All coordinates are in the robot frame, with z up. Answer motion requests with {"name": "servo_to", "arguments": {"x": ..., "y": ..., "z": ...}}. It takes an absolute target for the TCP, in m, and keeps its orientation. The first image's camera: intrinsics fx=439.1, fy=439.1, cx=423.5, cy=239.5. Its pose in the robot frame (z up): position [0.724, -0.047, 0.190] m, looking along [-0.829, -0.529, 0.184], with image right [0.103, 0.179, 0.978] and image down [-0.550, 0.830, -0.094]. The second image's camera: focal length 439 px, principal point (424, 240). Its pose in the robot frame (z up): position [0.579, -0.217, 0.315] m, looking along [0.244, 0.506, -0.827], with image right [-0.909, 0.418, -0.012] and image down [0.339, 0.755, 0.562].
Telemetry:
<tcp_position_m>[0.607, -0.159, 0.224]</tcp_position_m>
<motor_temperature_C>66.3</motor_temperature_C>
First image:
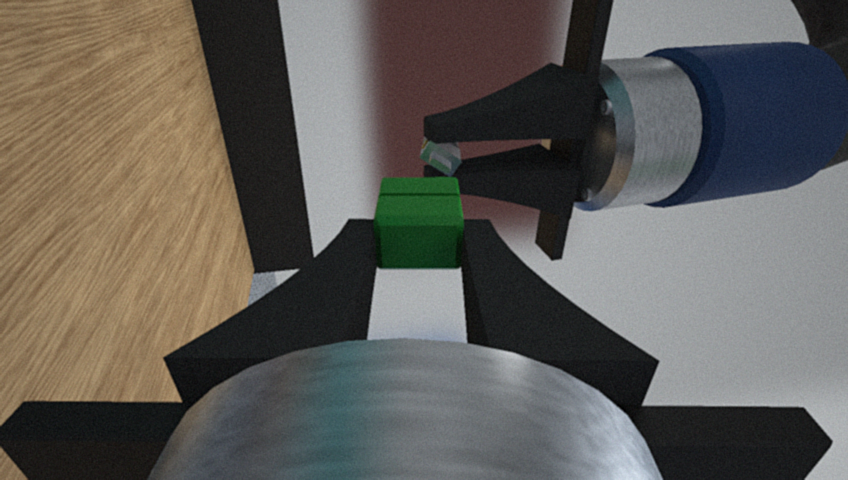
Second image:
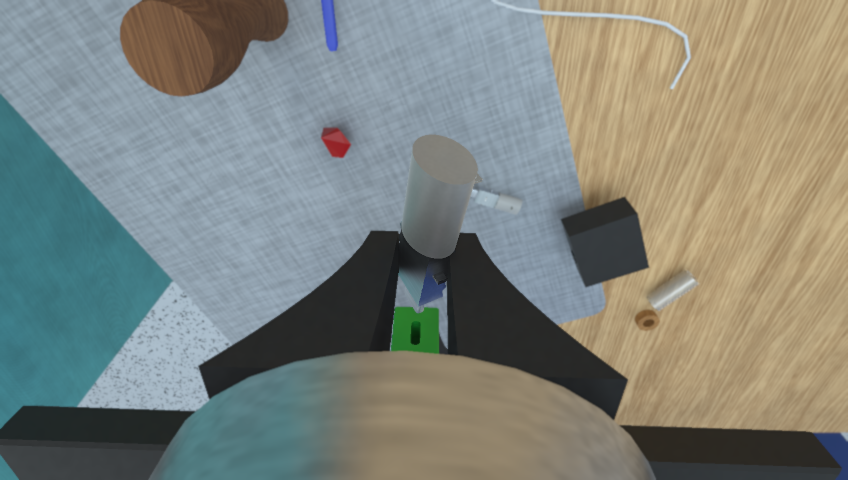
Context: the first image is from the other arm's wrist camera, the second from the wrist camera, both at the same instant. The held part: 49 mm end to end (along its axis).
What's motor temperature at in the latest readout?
66.3 C
